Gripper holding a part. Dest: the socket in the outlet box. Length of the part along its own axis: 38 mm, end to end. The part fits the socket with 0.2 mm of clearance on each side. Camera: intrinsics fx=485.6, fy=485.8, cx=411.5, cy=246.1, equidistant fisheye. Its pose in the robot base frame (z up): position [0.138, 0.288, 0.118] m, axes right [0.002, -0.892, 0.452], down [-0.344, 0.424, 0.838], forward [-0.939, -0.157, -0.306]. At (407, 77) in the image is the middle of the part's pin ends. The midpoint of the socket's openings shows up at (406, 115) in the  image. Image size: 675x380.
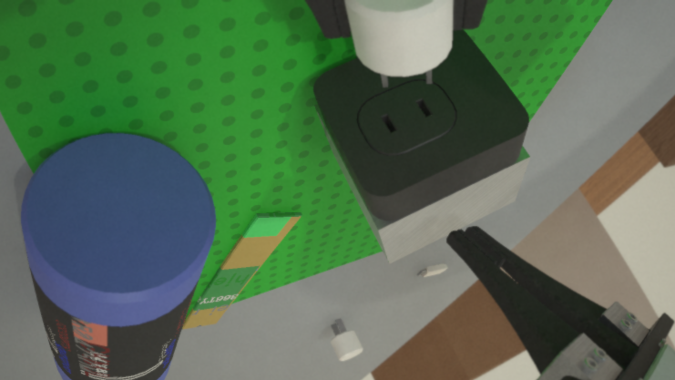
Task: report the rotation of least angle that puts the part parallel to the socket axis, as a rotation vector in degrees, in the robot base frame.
[0, 0, 0]

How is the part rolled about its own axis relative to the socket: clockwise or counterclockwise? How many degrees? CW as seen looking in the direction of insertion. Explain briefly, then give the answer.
Across its tip, its midline runs from (382, 79) to (431, 76)
Matched to the socket, that would run from (385, 87) to (428, 68)
So it's rolled about 23° clockwise
Final answer: Clockwise, 23°

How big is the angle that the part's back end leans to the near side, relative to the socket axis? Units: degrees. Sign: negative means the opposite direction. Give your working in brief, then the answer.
Tip at (407, 77)
30 mm back along its center line: (399, 3)
If it were straight, that would be at (399, 3)
The difference has a component of 0.0 px to the far side
At about 2.67 px/mm, that's 0.0 / 2.67 = 0.0 mm
Its back end leans asin(0.0 / 30) = 0° that way
Final answer: 0

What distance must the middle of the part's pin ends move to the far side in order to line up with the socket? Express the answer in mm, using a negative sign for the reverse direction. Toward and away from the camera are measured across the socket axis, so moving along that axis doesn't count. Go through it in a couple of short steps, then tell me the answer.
Tip at (407, 77), socket at (406, 115)
Gap along the axis ≈ 17.8 mm
Pushed straight in, it lands at (410, 111)
Its miss has a component of 3.3 px to the far side
Scale that way ≈ 2.52 px/mm
Offset = 3.3 / 2.52 = 1.3 mm
Final answer: -1.3

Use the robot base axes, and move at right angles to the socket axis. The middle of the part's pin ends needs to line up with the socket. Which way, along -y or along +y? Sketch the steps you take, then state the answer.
Move right ≈ -1.3 mm, along [0.05, -0.93, 0.37]
Move to the far side ≈ -1.3 mm, along [0.02, -0.37, -0.93]
y: -1.3 × -0.93 + -1.3 × -0.37 = 1.7 mm
Final answer: +y

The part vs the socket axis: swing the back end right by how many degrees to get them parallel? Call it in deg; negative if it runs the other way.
0

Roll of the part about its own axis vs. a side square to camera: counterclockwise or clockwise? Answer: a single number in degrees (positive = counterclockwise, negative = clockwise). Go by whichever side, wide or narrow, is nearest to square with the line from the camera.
-1

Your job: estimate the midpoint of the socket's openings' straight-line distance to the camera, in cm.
15.9 cm

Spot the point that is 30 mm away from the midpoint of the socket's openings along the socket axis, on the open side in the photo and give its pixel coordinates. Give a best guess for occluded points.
(399, 54)

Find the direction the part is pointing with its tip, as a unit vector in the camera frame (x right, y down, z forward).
[0.05, 0.32, 0.95]

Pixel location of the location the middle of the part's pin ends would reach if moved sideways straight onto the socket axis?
(402, 81)
